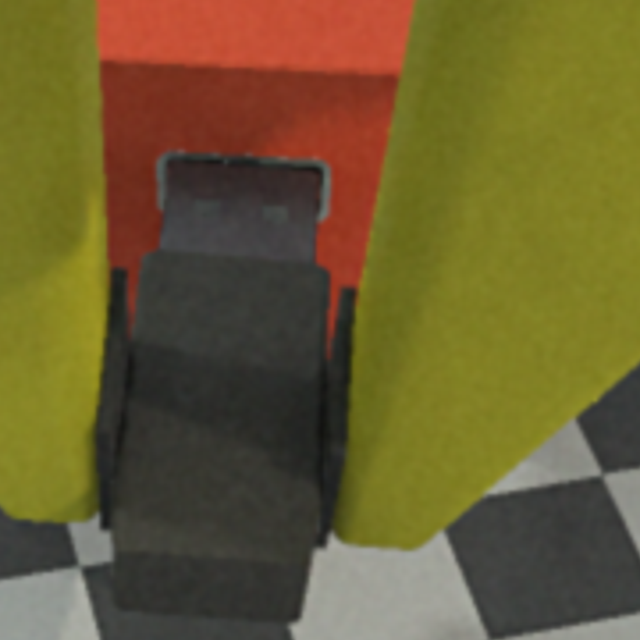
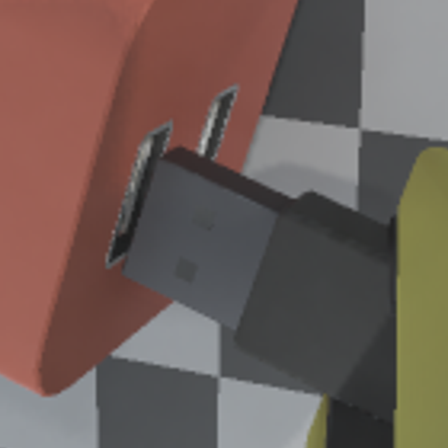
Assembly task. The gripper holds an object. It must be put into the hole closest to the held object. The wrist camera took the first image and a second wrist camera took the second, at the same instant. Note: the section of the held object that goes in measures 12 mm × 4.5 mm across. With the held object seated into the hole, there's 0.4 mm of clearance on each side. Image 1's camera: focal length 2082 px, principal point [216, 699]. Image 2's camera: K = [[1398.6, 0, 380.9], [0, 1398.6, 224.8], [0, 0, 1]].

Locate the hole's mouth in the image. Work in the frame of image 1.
[243, 187]
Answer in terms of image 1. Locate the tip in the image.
[243, 186]
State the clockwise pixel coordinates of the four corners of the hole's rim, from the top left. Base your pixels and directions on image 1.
[165, 157], [324, 165], [320, 217], [165, 208]
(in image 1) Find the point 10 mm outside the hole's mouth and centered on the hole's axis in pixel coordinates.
[236, 270]
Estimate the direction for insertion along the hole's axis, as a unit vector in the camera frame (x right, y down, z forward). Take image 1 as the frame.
[0.06, -0.80, 0.60]
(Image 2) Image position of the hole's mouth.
[138, 195]
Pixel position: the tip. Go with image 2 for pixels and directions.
[149, 209]
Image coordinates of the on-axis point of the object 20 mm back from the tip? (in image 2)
[350, 306]
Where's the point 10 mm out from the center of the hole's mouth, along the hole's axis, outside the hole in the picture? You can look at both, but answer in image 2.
[236, 242]
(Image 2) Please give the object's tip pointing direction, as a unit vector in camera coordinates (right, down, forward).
[-0.89, -0.42, 0.16]
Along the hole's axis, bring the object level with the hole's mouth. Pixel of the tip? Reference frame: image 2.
[130, 200]
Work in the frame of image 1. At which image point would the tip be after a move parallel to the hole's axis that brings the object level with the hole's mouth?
[244, 170]
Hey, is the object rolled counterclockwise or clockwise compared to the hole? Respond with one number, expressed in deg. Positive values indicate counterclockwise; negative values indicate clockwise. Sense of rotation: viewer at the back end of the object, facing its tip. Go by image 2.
-2
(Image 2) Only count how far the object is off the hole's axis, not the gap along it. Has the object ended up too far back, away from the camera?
No
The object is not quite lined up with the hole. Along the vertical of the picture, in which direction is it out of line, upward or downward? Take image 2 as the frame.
Downward
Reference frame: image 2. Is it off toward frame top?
No
